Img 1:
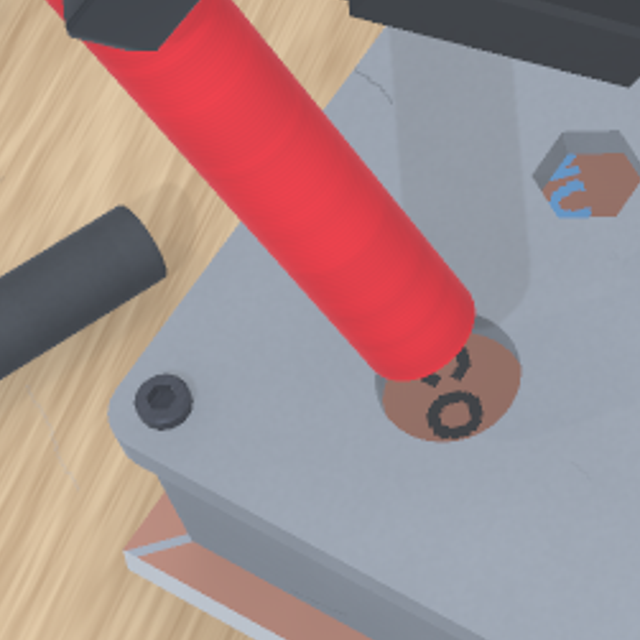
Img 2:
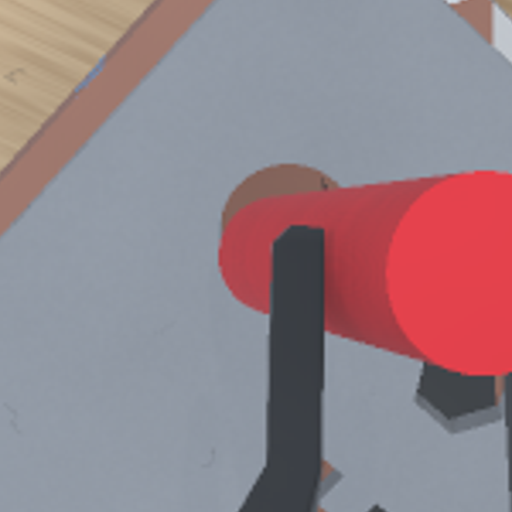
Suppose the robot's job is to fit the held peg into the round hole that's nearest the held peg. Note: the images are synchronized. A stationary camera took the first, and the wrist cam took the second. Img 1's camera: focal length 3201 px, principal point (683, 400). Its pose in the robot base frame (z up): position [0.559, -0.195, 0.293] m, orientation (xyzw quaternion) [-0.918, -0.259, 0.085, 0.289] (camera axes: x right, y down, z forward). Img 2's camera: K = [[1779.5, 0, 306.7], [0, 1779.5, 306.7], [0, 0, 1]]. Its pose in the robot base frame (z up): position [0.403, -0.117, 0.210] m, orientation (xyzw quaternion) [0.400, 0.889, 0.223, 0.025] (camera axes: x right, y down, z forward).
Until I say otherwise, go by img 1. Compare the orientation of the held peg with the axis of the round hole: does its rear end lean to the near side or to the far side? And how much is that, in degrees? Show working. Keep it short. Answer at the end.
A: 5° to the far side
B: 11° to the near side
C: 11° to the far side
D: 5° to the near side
Tip at (419, 328)
30 mm back along its center line: (267, 149)
If it were straight, that would be at (363, 164)
The difference has a component of 54.0 px to the far side
At about 9.55 px/mm, that's 54.0 / 9.55 = 5.7 mm
Its rear end leans asin(5.7 / 30) = 11° that way, so its tip points to the near side
So: C

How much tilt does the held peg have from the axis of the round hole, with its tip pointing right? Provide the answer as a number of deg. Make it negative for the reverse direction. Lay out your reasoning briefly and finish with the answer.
Tip at (419, 328)
30 mm back along its center line: (267, 149)
If it were straight, that would be at (363, 164)
The difference has a component of 87.0 px left
At about 11.45 px/mm, that's 87.0 / 11.45 = 7.6 mm
Its rear end leans asin(7.6 / 30) = 15° that way, so its tip points right
So: +15

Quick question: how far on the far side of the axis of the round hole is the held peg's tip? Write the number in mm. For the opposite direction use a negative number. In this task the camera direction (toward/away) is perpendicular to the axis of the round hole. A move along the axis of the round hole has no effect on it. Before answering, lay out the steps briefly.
Img 1: tip at (419, 328), round hole at (448, 376)
Img 2: tip at (277, 255), round hole at (288, 230)
Let g be the gap along the axis, d the offset away from img 1's camera, and s the offset to the right in img 1
s ≈ -1.2 mm
In img 1 it looks 5.2 mm out along the axis: 0.49 g + 0.87 d = 5.2
In img 2 it looks -1.2 mm across the axis (right is positive): 1.0 d + 0.1 s = -1.2
Solving: g = 12.5 mm, d = -1.1 mm
So: -1.1

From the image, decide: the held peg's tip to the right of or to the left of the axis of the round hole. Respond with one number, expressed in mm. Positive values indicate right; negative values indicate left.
-1.2

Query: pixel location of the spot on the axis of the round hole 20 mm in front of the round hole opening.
(414, 277)

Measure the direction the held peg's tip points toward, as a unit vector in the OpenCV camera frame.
[0.38, 0.51, 0.77]

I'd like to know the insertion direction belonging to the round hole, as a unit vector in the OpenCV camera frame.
[0.09, 0.46, 0.89]

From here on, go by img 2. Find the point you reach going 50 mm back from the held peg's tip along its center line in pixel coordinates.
(385, 264)

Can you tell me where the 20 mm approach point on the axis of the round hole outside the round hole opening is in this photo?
(290, 288)

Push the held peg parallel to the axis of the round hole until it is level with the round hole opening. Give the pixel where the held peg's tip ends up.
(277, 221)

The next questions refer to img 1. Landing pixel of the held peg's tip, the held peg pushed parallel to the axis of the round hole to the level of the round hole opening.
(439, 389)

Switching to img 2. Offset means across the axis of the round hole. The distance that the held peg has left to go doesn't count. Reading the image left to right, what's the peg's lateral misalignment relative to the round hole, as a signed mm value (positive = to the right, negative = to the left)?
-1.2 mm

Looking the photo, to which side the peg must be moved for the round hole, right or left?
Right

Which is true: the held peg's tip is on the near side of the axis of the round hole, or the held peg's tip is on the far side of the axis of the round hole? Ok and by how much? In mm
near side, 1.0 mm

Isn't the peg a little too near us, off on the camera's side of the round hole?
Yes
